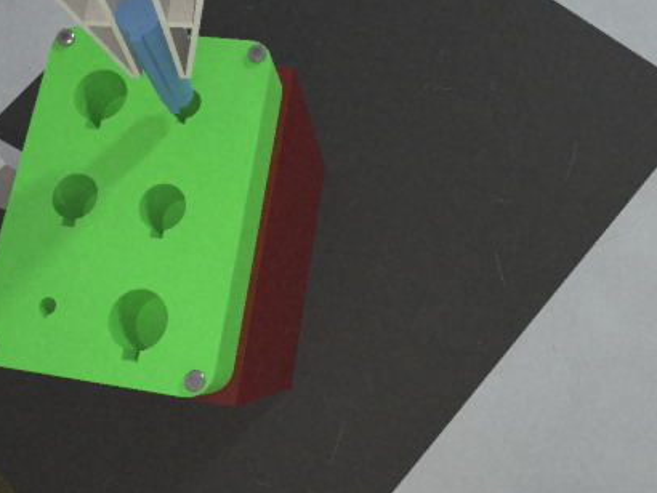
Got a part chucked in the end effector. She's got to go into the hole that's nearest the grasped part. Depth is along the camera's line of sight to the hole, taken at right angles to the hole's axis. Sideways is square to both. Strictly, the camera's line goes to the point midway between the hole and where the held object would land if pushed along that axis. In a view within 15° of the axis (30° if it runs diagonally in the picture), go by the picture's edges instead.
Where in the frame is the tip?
[176, 92]
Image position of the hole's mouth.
[184, 103]
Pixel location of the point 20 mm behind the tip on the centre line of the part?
[162, 65]
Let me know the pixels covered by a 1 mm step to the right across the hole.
2.8
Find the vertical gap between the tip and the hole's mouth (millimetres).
9
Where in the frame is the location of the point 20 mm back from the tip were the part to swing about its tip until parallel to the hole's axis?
[154, 64]
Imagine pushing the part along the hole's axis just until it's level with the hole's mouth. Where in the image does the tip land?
[184, 103]
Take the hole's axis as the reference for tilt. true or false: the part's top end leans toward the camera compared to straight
true
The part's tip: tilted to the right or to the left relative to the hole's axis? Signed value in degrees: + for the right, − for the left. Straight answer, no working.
-6
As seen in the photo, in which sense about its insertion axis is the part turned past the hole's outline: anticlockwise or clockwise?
anticlockwise
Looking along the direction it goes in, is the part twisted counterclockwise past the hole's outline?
Yes.
